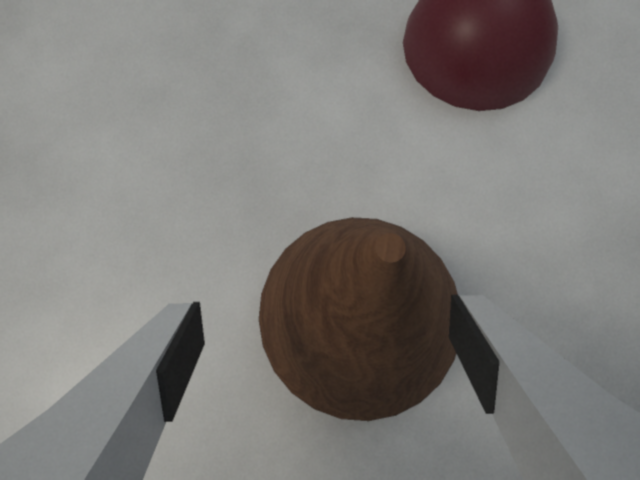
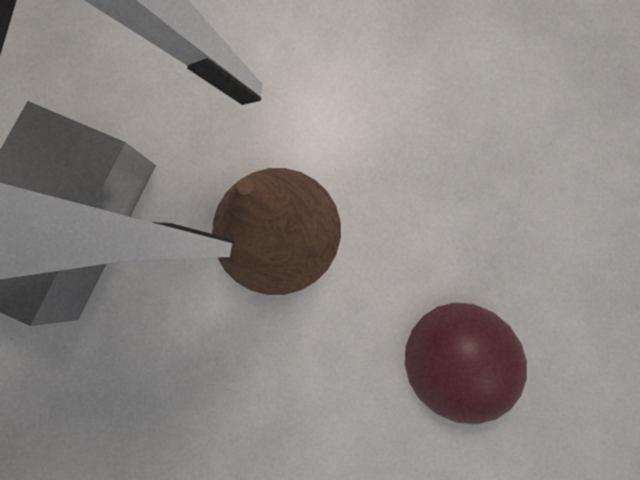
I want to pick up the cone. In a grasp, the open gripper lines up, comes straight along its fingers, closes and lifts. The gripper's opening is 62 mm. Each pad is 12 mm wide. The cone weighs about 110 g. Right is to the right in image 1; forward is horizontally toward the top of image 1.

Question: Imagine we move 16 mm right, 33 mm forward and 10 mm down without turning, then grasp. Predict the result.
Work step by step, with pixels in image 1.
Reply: Open fingertips: [273, 211] and [488, 205]
Their height above the table: 63 mm
Way in: clear.
The fingers overlap it by 44 mm from their tips.
They meet a corner or a slope.
That's too steep for friction to hold.
Answer: It slips out of the fingers as they lift.

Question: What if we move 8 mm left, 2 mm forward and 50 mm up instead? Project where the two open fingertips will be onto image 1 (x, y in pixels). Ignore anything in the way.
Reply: [79, 273] and [474, 262]

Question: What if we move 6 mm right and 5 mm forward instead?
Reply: [226, 304] and [471, 297]
